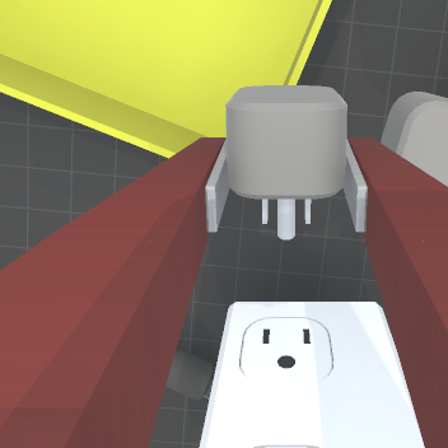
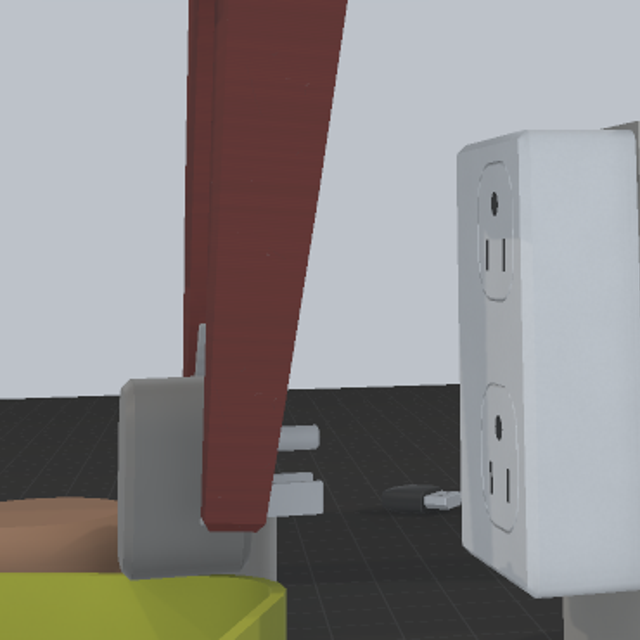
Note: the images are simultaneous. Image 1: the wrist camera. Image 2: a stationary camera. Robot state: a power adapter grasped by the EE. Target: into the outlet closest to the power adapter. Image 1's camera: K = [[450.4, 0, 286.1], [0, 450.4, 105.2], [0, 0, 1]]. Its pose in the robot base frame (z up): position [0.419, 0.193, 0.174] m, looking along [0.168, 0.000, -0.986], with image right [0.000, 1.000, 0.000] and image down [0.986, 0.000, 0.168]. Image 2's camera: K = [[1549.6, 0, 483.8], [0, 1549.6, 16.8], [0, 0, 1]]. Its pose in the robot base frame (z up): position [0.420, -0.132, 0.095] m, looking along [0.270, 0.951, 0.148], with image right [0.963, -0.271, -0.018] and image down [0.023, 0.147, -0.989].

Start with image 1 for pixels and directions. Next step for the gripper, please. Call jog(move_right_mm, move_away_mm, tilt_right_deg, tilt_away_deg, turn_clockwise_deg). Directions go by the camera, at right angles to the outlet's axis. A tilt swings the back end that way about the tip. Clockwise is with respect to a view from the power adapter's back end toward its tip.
jog(0.0, 0.0, 0, 0, 0)
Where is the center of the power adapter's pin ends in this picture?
(286, 227)
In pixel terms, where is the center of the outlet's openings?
(286, 347)
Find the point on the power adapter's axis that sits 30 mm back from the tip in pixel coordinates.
(286, 126)
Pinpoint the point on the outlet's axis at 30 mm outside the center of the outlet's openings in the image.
(286, 255)
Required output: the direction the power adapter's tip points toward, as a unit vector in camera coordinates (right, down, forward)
[0.00, 0.99, 0.17]
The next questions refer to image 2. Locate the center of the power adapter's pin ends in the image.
(317, 466)
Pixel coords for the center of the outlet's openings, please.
(499, 456)
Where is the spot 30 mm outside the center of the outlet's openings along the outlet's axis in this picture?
(359, 464)
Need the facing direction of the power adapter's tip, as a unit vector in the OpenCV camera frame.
[0.96, 0.02, 0.27]
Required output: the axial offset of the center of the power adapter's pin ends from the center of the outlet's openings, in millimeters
38.7 mm
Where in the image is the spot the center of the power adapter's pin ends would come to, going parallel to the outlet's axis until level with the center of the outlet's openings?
(499, 456)
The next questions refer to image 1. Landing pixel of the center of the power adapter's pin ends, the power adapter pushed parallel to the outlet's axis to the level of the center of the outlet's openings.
(286, 347)
